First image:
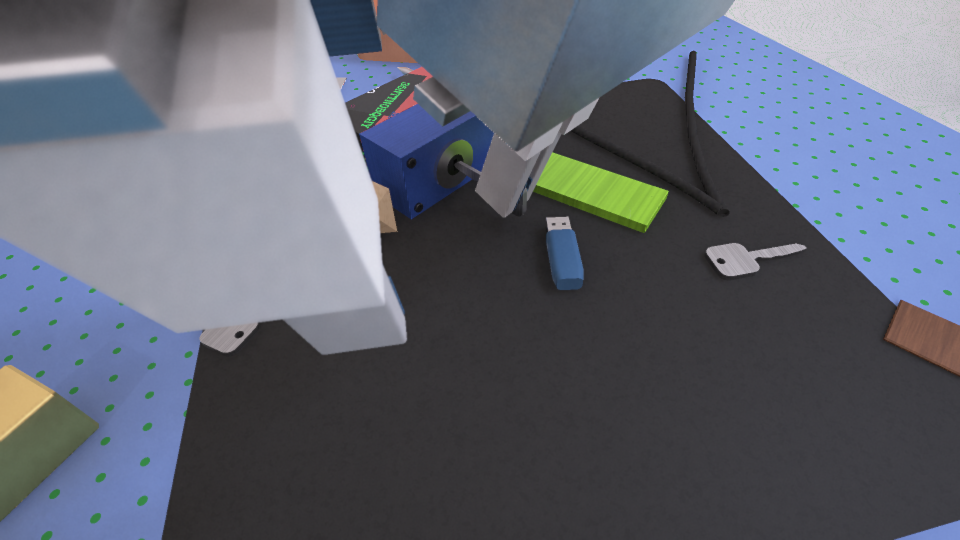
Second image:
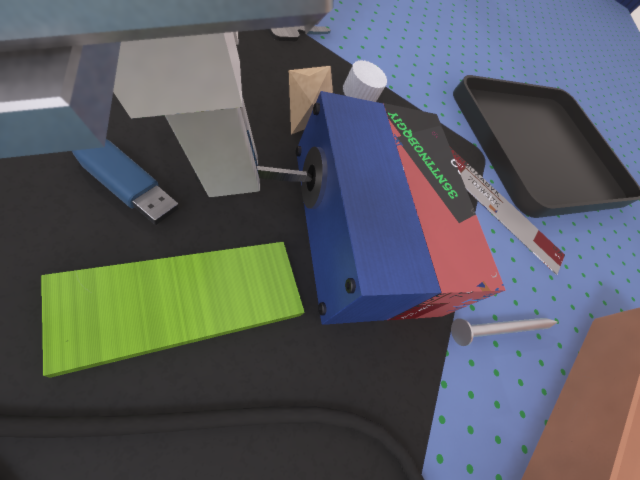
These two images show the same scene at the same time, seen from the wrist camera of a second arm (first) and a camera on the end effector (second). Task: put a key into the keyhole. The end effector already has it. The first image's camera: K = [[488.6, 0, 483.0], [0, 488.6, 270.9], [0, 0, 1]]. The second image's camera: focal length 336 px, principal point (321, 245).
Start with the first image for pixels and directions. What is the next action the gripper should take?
It's lined up and straight, so push it straight in.
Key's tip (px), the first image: (456, 164)
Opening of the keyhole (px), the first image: (455, 164)
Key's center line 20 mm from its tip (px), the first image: (482, 179)
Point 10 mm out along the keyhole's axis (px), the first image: (468, 172)
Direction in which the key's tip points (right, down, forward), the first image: [-0.72, -0.49, 0.49]
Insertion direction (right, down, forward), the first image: [-0.73, -0.49, 0.48]
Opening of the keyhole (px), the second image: (311, 178)
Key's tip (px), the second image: (310, 178)
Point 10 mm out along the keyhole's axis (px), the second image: (290, 175)
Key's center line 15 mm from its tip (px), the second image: (278, 174)
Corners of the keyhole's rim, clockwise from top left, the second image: (313, 170), (313, 175), (309, 185), (308, 180)
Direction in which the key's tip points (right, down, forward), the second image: [0.93, 0.03, 0.37]
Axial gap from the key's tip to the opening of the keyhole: 0 mm
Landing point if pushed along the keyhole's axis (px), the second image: (311, 178)
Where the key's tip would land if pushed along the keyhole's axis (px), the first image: (455, 164)
